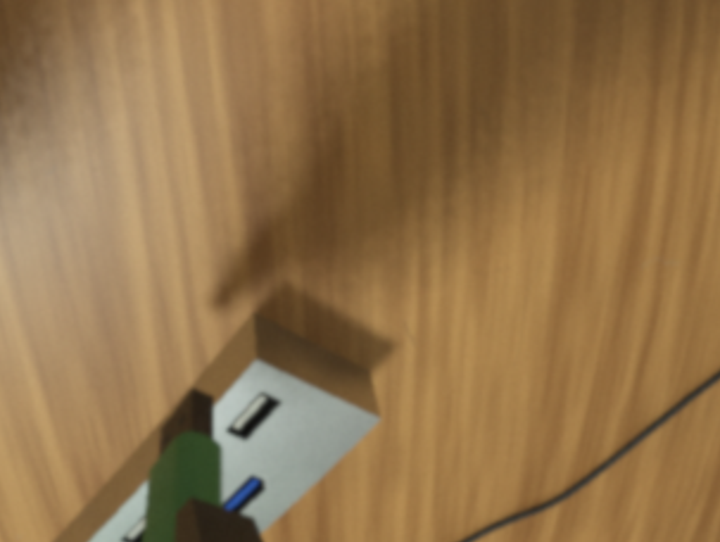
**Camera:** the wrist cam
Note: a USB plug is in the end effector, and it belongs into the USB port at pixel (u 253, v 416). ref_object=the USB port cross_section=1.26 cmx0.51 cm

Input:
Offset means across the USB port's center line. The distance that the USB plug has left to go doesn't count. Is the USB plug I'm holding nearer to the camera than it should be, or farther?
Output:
It's nearer than it should be.
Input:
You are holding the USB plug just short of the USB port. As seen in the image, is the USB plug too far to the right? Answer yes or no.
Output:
No
